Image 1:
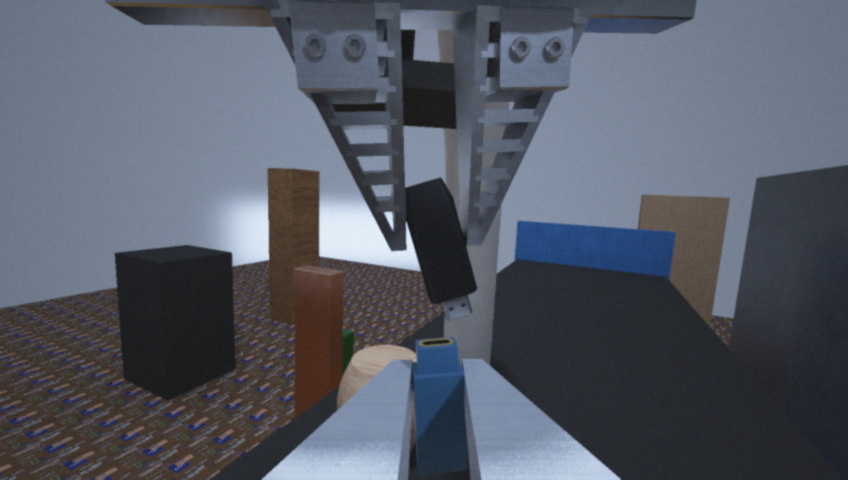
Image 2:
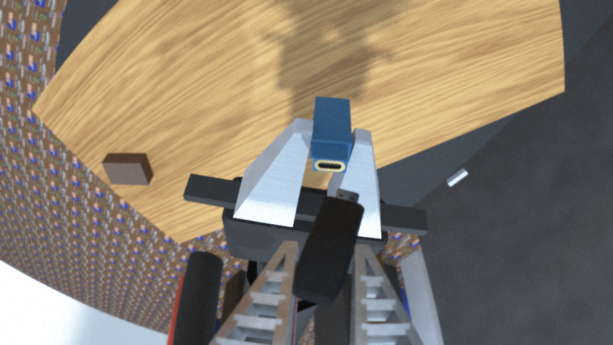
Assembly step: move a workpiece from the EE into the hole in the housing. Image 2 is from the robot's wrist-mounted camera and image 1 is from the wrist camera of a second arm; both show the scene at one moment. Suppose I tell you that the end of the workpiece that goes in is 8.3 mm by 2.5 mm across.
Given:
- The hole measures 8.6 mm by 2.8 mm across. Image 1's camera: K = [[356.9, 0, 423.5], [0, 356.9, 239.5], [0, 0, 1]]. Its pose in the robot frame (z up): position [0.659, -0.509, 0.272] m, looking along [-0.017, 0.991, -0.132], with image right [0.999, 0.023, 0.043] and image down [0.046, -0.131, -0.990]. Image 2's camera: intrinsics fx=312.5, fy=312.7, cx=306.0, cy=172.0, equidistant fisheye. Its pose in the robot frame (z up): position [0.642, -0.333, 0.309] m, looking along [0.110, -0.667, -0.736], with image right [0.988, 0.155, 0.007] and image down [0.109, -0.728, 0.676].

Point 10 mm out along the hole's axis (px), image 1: (434, 311)
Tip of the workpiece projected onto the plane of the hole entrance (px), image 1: (460, 345)
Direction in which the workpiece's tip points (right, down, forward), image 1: [0.27, 0.94, 0.18]
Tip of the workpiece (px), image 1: (459, 315)
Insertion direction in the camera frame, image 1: [0.04, 0.99, 0.15]
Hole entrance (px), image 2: (329, 165)
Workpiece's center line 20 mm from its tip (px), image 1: (441, 252)
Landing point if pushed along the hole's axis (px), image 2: (347, 174)
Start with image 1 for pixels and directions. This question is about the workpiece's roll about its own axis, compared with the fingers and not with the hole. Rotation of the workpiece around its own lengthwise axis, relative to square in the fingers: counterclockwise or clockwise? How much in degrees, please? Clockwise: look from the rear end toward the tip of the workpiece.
3 deg clockwise
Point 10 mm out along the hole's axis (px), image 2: (328, 186)
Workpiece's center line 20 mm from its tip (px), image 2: (332, 238)
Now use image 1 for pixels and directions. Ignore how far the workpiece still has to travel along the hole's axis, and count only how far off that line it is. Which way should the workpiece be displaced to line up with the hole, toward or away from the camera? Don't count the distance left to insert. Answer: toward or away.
away
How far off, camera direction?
2.2 mm too close to the camera.
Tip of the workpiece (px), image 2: (348, 192)
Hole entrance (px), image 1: (436, 342)
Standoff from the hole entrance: 9.2 mm
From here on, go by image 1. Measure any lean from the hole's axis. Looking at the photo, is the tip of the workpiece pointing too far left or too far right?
It's pointing too far right.
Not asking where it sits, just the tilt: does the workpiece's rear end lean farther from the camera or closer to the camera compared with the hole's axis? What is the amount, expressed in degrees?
3 deg closer
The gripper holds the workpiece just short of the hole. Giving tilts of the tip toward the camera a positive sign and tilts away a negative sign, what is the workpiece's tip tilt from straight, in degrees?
-3°
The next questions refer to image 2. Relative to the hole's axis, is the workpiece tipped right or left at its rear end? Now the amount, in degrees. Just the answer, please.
14 deg left
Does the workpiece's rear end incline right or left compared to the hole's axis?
Left
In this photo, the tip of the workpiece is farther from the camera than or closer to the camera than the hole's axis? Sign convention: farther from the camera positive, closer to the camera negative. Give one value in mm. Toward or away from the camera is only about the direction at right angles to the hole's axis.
3.9
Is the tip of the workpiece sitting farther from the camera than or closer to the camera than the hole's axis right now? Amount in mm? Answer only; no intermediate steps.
3.9 mm farther
